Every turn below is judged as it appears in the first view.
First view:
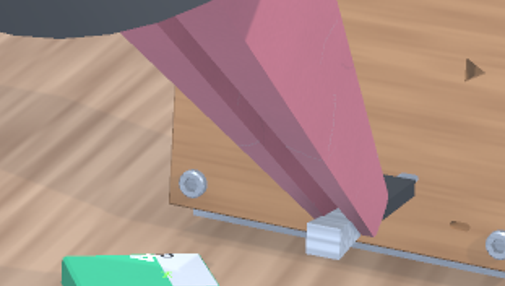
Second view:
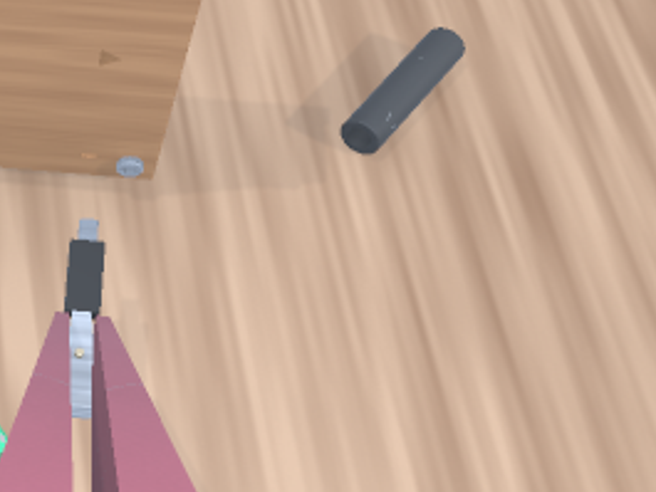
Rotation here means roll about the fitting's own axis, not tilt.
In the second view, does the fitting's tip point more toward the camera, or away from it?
Away

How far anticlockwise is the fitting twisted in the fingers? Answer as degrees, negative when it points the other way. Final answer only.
0
